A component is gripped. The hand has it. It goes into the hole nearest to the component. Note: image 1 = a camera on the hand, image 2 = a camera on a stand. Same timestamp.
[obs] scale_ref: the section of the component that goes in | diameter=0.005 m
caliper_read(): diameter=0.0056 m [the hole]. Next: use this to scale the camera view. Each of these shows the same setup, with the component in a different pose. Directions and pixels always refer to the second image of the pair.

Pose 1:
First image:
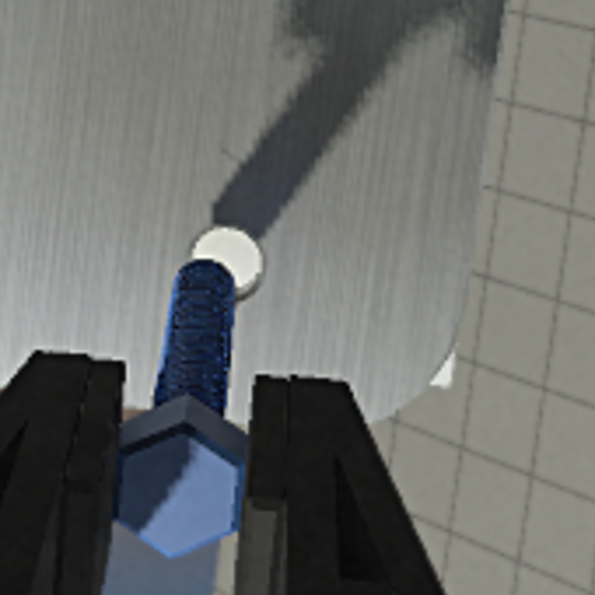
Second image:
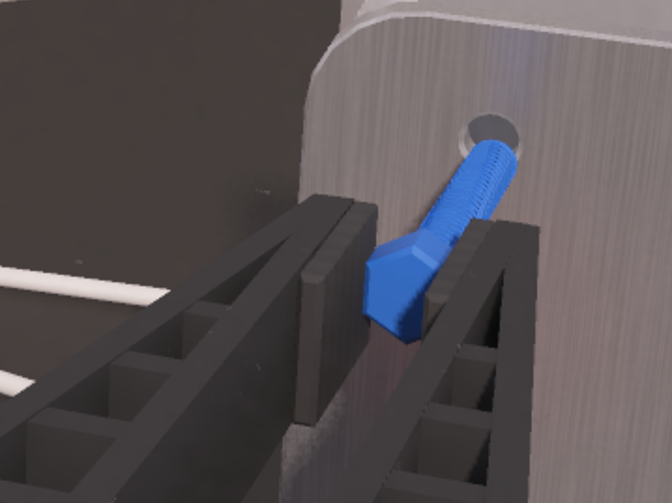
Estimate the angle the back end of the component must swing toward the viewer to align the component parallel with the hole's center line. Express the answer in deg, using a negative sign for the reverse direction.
-4
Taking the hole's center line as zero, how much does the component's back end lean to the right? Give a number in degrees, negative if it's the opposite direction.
-4
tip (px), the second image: [492, 162]
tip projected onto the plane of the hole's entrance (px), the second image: [501, 138]
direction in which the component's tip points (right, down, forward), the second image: [0.33, -0.28, 0.90]

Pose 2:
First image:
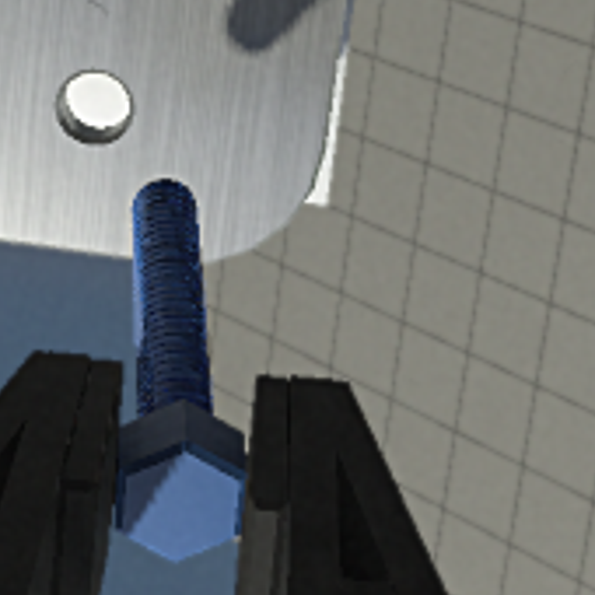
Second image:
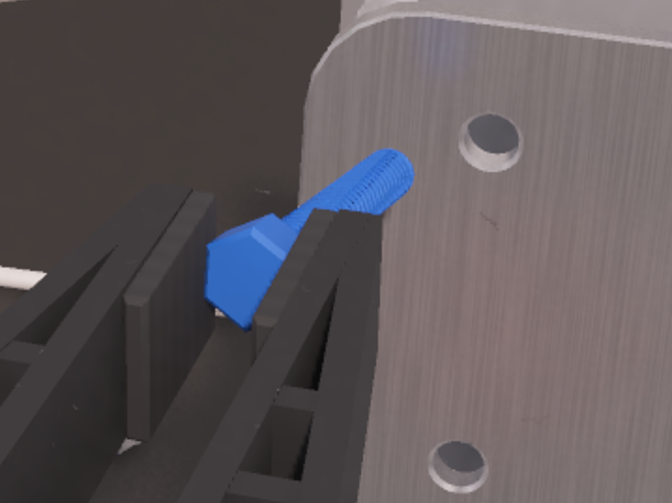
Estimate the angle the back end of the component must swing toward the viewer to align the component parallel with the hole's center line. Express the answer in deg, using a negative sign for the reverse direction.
-6
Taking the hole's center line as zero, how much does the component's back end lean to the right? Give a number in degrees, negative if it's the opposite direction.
-10
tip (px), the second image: [390, 172]
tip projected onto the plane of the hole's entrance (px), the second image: [417, 112]
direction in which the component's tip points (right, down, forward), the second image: [0.41, -0.21, 0.89]

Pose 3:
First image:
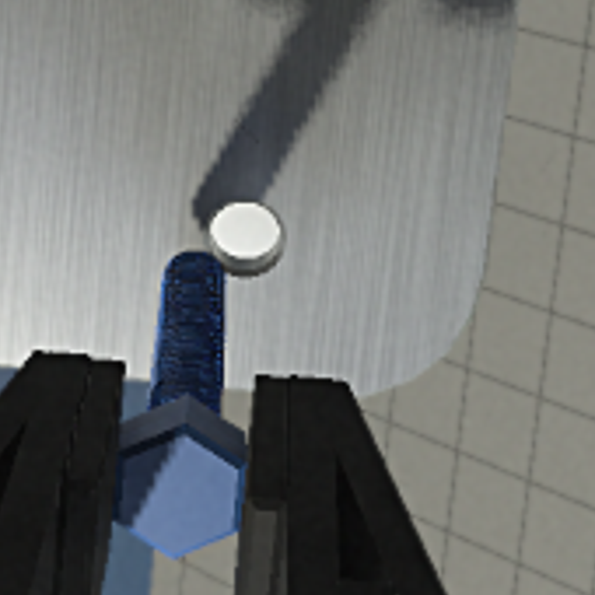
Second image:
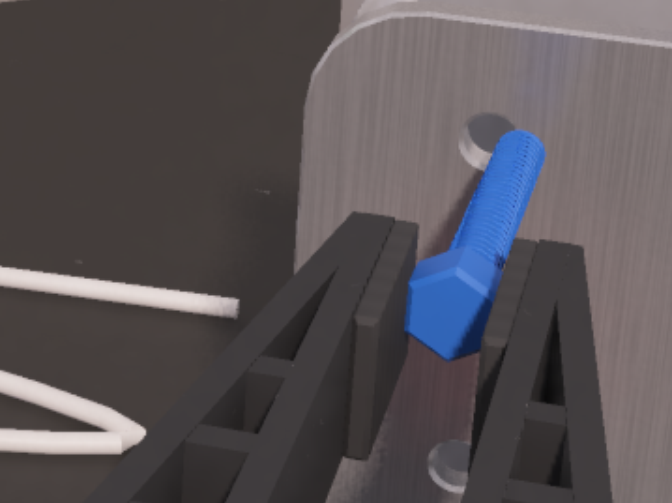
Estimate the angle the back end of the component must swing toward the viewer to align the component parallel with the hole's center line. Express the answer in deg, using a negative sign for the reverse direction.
-1
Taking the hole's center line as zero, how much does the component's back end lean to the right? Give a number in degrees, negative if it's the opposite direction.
-2
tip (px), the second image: [520, 152]
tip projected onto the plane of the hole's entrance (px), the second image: [527, 130]
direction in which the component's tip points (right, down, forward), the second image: [0.30, -0.36, 0.88]
